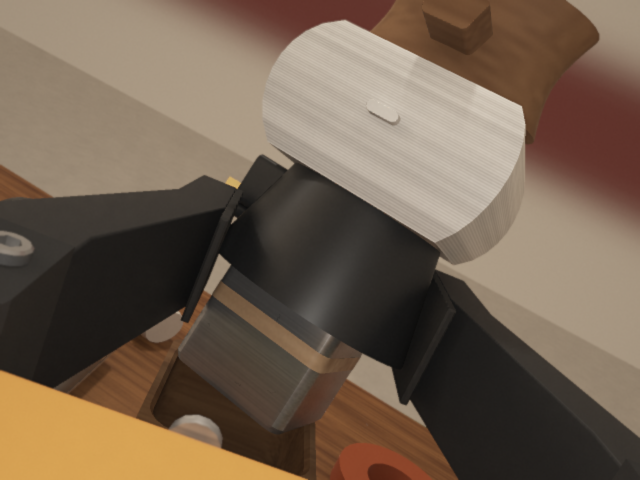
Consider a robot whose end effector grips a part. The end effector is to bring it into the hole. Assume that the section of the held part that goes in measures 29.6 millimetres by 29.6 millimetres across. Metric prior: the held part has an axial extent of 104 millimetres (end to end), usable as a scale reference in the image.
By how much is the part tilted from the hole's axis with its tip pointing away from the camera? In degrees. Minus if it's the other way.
-12

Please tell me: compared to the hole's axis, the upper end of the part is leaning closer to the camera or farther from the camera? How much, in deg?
Farther, 12 deg

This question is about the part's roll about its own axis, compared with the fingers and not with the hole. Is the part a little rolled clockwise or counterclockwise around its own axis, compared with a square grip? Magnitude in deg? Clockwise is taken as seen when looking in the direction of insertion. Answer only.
Clockwise, 27 deg

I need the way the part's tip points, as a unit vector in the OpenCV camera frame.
[-0.54, 0.84, 0.02]

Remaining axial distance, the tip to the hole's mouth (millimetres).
4 mm

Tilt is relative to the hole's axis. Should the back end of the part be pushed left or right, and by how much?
Left, 6°

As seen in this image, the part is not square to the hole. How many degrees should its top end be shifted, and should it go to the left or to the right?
6 degrees, to the left

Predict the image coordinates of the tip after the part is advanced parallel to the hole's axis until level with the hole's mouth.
[243, 403]

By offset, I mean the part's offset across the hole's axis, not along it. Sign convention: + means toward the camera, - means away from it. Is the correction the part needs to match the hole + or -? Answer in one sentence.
The correction is +.

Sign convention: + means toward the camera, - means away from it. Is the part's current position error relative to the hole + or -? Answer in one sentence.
The error is -.

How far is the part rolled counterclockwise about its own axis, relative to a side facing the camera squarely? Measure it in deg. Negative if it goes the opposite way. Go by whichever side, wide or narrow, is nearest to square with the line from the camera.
-18

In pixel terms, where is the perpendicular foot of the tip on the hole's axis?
[244, 391]

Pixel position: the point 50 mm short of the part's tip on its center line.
[368, 203]

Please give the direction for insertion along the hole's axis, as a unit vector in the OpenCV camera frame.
[-0.43, 0.87, 0.23]

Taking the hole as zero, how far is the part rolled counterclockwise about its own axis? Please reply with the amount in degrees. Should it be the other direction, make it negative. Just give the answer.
-29

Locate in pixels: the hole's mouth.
[238, 405]

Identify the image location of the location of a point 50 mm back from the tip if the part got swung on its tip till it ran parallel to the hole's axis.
[346, 193]

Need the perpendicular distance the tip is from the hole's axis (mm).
2 mm
